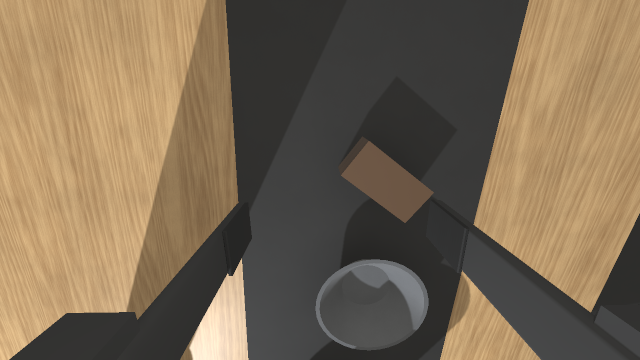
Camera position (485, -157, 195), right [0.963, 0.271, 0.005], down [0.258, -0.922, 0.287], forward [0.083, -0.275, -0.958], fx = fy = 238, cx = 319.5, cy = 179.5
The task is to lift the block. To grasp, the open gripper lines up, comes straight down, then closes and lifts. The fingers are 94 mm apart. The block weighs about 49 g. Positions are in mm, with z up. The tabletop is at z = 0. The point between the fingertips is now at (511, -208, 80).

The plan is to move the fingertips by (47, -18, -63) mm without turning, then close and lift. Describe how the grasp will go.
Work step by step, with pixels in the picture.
Open fingertips: (323, 219) and (438, 218)
Their height above the table: 17 mm
Way in: clear.
The fingers overlap it by 10 mm from their tips.
They meet a corner or a slope.
That's too steep for friction to hold.
Answer: It slips out as the fingers close.

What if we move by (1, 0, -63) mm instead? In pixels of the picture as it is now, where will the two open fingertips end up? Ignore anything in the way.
(273, 184) and (393, 182)

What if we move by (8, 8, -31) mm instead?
(277, 191) and (422, 189)

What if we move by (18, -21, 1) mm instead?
(273, 263) and (443, 260)

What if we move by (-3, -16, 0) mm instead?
(239, 244) and (411, 241)
